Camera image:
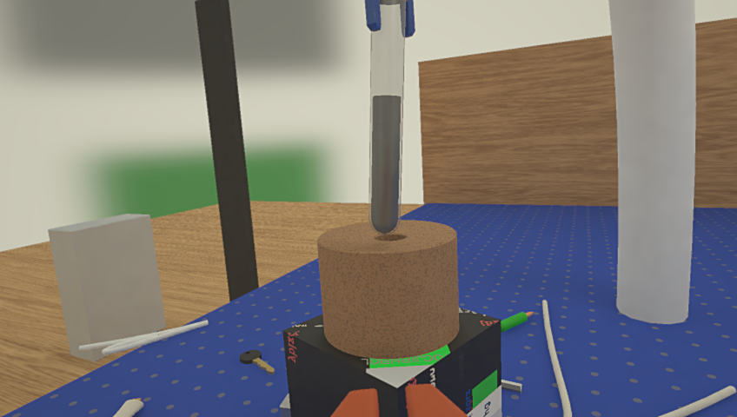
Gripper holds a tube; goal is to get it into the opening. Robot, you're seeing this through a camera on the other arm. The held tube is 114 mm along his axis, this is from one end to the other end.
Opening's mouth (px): (390, 236)
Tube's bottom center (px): (384, 234)
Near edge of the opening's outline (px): (390, 240)
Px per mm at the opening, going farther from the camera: 0.4
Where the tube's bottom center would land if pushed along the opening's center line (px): (385, 247)
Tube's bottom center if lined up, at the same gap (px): (389, 225)

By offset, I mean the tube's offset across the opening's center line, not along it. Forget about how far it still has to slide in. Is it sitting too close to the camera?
Yes

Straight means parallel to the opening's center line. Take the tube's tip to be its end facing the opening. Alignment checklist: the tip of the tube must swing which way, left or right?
right

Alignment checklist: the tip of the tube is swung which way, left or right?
left

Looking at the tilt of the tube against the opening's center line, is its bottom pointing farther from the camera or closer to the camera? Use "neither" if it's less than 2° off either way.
neither
